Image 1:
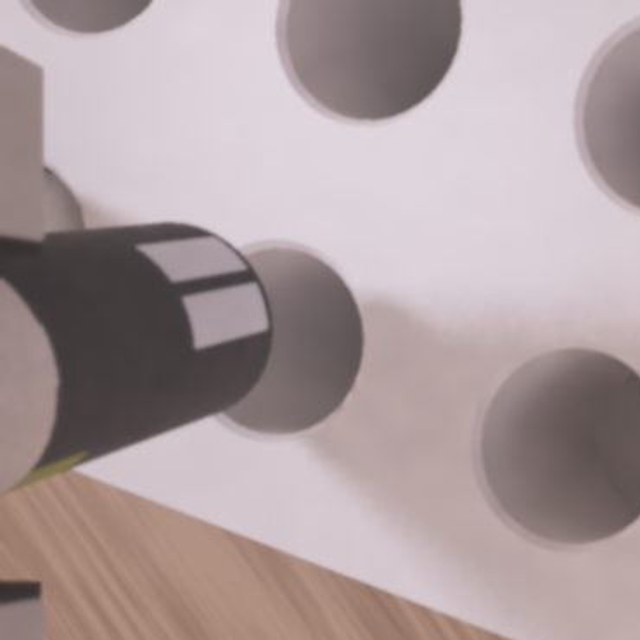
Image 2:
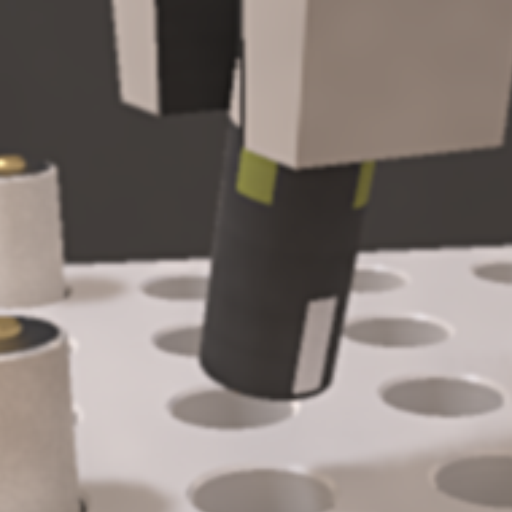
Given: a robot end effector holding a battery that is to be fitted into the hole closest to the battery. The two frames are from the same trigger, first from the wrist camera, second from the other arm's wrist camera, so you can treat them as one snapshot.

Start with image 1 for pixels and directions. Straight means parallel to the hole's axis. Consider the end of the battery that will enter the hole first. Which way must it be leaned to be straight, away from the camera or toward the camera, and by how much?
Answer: Toward the camera, 5°
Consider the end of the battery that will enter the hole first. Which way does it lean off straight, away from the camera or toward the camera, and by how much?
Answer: Away from the camera, 5°
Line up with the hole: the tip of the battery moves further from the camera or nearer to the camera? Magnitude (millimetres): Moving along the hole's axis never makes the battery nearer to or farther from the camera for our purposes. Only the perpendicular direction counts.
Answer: 0.5 mm further
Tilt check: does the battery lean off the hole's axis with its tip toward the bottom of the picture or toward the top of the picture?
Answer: Up
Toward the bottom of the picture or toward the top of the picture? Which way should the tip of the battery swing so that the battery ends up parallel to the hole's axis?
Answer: Down
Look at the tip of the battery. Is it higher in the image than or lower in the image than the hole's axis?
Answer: Higher
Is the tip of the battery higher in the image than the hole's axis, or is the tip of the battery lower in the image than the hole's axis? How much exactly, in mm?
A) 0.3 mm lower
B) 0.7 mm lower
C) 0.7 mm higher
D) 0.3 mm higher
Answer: C
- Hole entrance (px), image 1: (273, 341)
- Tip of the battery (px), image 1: (181, 320)
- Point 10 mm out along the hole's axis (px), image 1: (201, 333)
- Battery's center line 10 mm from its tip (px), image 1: (100, 339)
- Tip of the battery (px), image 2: (265, 370)
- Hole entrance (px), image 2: (263, 491)
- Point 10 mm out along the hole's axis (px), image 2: (263, 404)
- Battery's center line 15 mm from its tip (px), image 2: (288, 233)
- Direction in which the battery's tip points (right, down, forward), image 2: [-0.14, 0.78, 0.61]
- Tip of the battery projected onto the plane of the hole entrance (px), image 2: (265, 488)
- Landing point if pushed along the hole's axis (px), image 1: (280, 332)
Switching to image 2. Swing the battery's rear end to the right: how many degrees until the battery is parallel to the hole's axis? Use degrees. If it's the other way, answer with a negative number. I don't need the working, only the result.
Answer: -9
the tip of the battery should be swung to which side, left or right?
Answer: right
